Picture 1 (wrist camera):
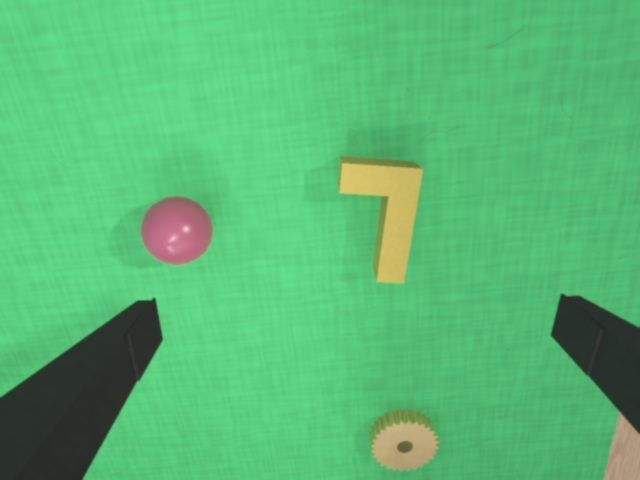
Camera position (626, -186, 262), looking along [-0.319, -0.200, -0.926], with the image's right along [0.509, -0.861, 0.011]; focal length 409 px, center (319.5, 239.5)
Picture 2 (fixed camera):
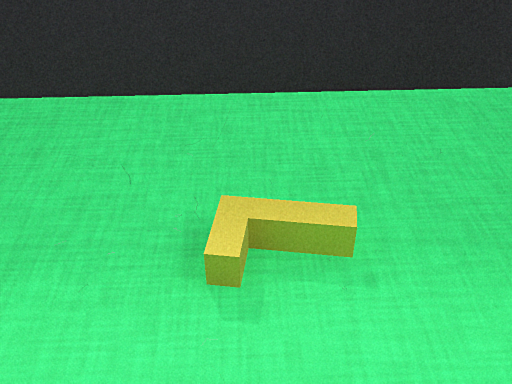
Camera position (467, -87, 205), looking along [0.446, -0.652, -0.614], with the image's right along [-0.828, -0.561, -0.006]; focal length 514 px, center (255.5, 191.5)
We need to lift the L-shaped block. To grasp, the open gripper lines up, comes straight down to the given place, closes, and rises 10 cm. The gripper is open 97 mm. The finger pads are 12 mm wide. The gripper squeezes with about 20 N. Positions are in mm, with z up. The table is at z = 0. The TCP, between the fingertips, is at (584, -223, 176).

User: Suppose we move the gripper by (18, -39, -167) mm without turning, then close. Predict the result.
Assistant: It's held firmly, and lifts cleanly.
